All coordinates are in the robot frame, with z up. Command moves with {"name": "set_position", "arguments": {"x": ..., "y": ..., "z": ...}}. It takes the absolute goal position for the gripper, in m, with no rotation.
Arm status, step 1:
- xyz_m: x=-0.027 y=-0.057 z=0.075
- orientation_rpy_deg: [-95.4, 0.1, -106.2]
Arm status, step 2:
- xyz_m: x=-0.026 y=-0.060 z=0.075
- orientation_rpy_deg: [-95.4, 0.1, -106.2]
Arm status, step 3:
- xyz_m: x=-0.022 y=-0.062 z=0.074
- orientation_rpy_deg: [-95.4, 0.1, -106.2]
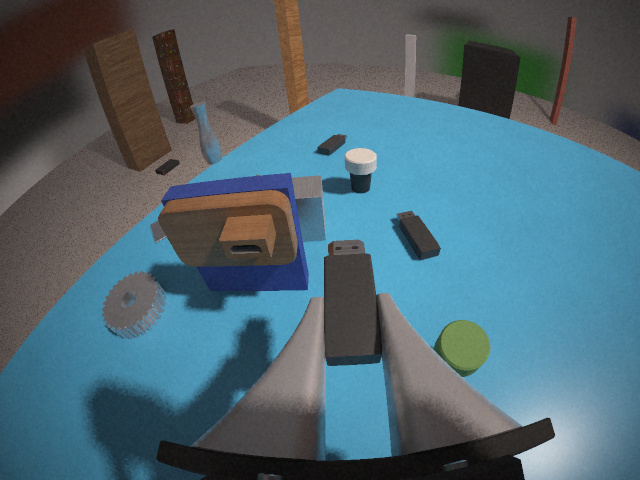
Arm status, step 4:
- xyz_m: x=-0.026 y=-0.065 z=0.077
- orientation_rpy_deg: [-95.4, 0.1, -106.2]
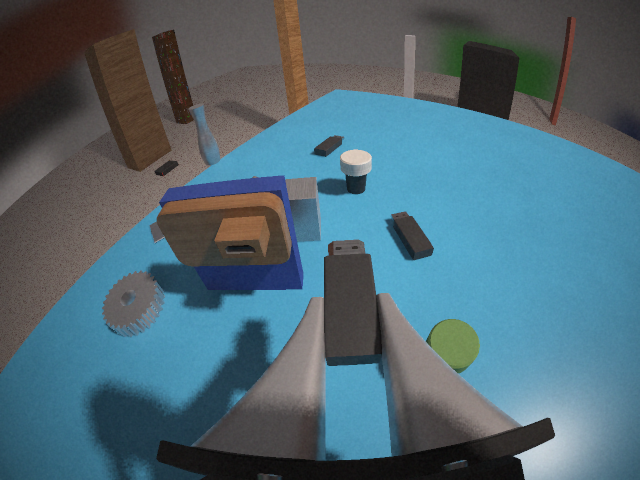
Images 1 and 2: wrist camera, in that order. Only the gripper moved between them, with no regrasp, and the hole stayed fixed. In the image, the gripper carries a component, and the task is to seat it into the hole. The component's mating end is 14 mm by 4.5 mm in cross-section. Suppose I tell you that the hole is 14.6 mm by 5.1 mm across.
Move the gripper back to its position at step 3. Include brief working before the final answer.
Now at x=-0.026 y=-0.065 z=0.077
Move by x=0.004 y=0.003 z=-0.003
x: -0.026 + 0.004 = -0.022
y: -0.065 + 0.003 = -0.062
z: 0.077 - 0.003 = 0.074
Final answer: {"name": "set_position", "arguments": {"x": -0.022, "y": -0.062, "z": 0.074}}
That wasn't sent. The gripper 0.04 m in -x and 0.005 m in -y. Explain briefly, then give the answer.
Now at x=-0.026 y=-0.065 z=0.077
Move by x=-0.040 y=-0.005 z=0.000
x: -0.026 - 0.040 = -0.066
y: -0.065 - 0.005 = -0.070
z: 0.077 + 0.000 = 0.077
Final answer: {"name": "set_position", "arguments": {"x": -0.066, "y": -0.070, "z": 0.077}}
